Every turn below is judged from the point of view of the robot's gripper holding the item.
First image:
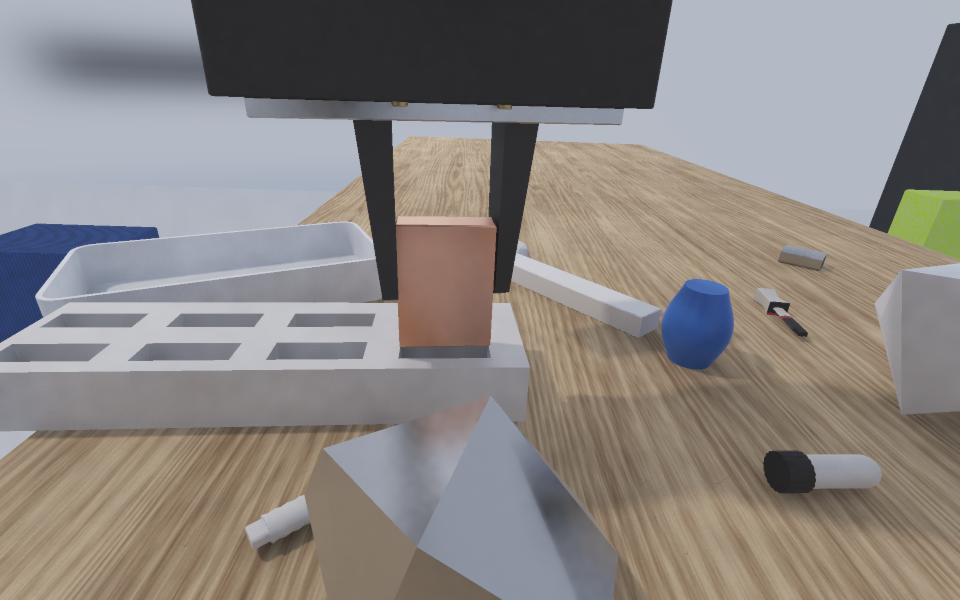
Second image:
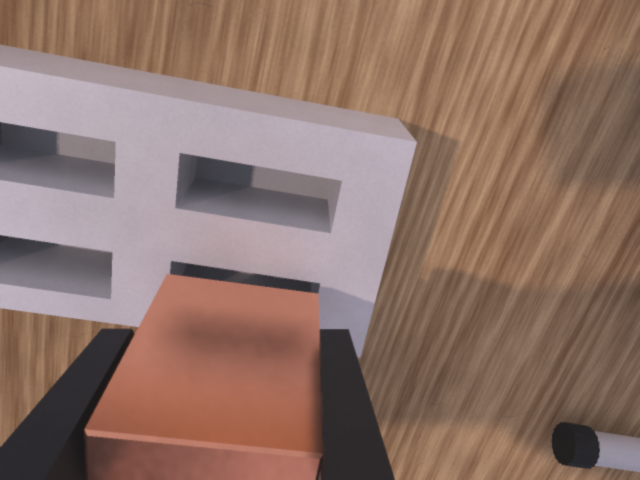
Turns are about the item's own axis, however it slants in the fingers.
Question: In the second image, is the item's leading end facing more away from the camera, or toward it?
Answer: Away

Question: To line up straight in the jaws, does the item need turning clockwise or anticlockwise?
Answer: Anticlockwise
